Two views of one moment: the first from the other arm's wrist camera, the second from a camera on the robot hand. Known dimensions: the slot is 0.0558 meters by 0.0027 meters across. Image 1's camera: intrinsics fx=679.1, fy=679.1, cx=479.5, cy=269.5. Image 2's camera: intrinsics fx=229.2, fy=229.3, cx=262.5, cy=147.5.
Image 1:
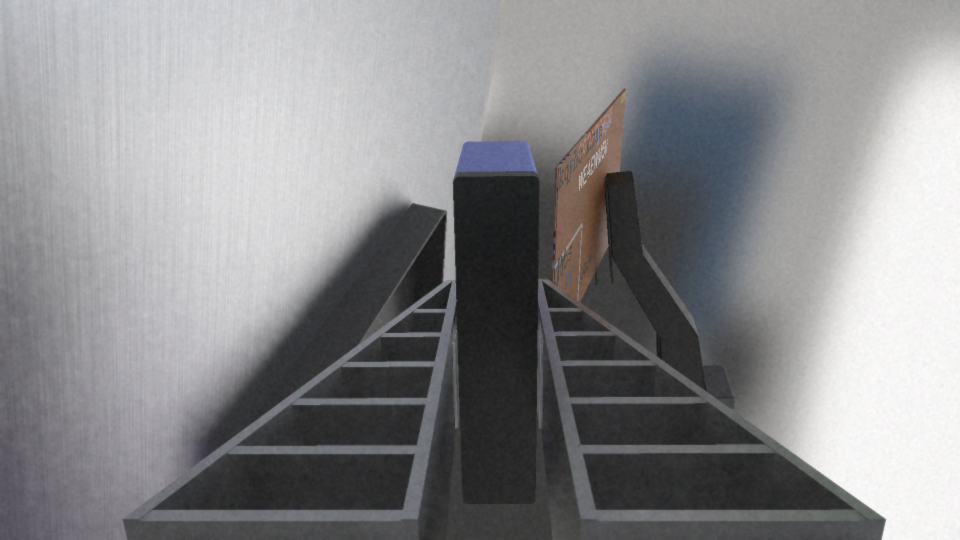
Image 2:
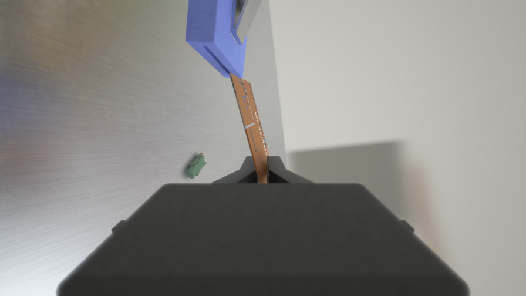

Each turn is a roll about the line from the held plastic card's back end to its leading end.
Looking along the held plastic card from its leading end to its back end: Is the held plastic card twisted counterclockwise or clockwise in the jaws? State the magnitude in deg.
clockwise, 8°

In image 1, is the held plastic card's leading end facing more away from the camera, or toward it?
toward
